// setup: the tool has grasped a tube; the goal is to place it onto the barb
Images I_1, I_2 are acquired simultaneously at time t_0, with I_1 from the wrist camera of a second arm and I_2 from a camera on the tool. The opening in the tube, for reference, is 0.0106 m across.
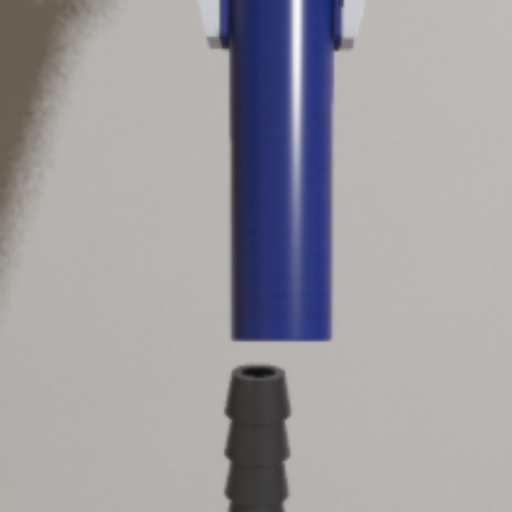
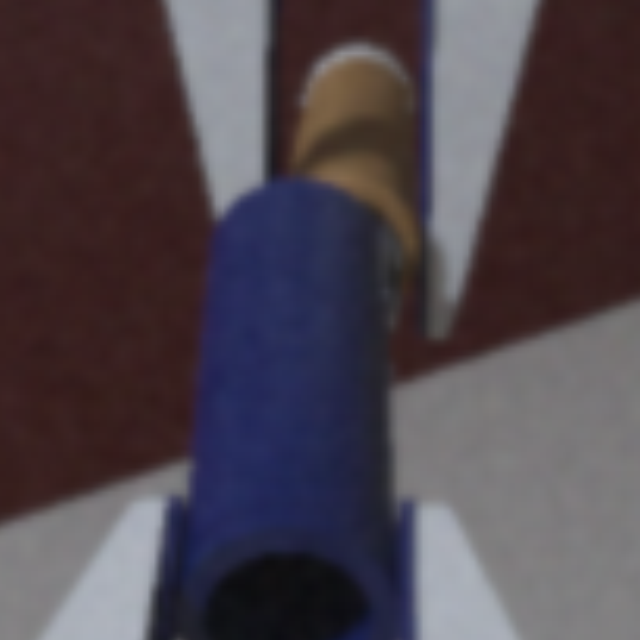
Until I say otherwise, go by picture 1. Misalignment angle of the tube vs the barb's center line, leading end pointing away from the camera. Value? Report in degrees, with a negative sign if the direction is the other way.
-16
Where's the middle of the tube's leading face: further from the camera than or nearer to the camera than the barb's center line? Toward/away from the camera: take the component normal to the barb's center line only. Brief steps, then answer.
Picture 1: leading end at (281, 341), barb at (258, 372)
Picture 2: leading end at (297, 254), barb at (340, 313)
Let g be the gap along the axis, d the offset away from picture 1's camera, and s the offset to the right in picture 1
s ≈ 3.2 mm
In picture 1 it looks 4.3 mm out along the axis: 0.95 g + 0.31 d = 4.3
In picture 2 it looks -4.4 mm out along the axis: 0.22 g + 0.97 d + 0.1 s = -4.4
Solving: g = 6.6 mm, d = -6.4 mm
Answer: nearer
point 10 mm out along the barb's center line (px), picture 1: (259, 305)
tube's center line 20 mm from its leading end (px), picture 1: (281, 194)
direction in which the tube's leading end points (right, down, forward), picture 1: [0.00, 0.99, 0.10]
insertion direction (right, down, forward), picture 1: [-0.02, 0.93, 0.38]
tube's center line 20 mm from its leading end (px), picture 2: (294, 382)
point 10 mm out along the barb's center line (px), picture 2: (338, 341)
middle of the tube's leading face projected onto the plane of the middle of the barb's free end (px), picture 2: (300, 239)
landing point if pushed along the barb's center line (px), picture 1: (280, 386)
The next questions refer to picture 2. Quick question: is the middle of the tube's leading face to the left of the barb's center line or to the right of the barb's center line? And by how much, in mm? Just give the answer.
3.3 mm left
